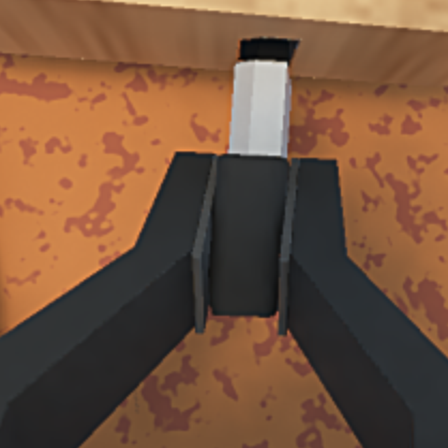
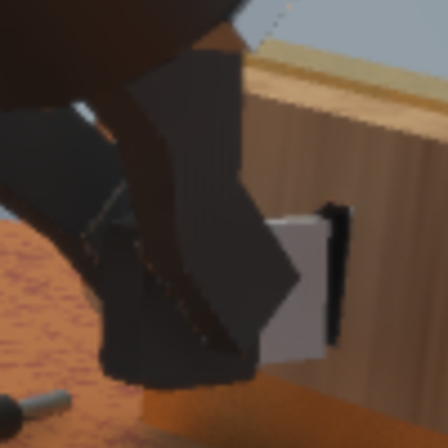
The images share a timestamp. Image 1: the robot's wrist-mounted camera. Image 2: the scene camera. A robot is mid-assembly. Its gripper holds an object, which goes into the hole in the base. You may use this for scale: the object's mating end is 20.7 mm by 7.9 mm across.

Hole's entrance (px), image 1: (266, 52)
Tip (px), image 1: (264, 73)
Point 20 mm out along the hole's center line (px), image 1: (257, 177)
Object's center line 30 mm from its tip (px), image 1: (250, 262)
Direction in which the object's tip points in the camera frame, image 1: [0.04, -0.98, 0.17]
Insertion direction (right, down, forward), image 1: [0.04, -0.98, 0.17]
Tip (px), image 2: (308, 285)
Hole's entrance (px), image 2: (324, 271)
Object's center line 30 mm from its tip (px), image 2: (160, 299)
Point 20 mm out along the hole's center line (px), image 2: (227, 280)
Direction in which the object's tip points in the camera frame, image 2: [0.80, -0.09, 0.59]
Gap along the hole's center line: 3.0 mm
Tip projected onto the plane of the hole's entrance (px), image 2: (323, 284)
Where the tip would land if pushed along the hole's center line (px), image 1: (265, 54)
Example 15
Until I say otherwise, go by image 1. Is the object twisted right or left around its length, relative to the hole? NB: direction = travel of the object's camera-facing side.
Left
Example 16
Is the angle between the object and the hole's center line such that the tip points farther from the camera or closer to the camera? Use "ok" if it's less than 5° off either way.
ok
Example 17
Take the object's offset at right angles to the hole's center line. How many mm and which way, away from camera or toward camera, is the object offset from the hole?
2.0 mm away from the camera.
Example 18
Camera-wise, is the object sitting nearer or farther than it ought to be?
farther
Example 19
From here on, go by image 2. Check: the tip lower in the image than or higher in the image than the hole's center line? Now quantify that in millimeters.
Lower, 1.9 mm
